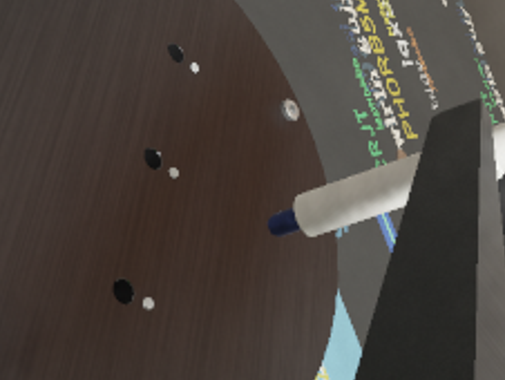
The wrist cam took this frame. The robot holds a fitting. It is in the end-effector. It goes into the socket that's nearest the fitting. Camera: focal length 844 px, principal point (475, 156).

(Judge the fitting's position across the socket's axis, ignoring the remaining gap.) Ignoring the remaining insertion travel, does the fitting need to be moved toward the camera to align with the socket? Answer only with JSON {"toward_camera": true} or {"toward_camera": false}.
{"toward_camera": true}
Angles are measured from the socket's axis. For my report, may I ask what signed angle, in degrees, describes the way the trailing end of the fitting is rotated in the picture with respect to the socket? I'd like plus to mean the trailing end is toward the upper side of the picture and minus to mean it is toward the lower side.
-2.8°
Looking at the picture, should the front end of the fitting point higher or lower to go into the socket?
lower
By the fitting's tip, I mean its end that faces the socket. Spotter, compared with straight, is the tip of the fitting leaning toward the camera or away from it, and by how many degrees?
Toward the camera, 2.7°
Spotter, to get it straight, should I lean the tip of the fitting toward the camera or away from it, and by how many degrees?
Away from the camera, 2.7°
